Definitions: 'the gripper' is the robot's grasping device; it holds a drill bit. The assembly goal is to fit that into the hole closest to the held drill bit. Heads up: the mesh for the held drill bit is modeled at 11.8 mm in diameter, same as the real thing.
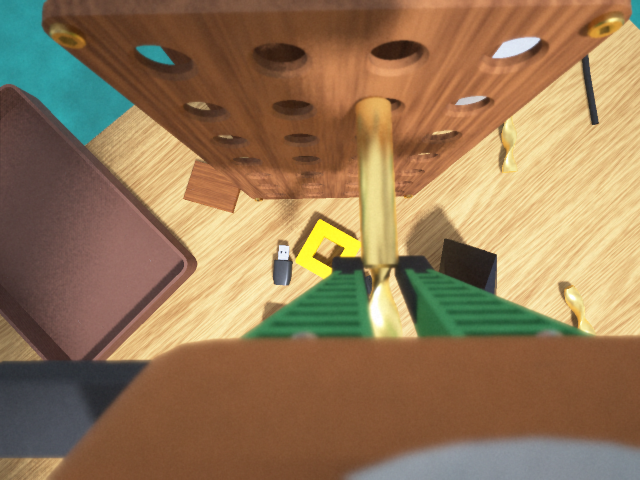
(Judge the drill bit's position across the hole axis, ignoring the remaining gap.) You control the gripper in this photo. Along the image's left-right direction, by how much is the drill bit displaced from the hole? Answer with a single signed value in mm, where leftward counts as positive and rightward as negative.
+3 mm
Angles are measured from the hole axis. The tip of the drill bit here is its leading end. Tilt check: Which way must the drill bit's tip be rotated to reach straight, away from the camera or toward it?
The tip must be rotated 2° toward the camera.
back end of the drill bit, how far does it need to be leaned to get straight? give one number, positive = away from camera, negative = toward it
+2°
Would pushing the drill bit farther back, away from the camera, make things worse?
No
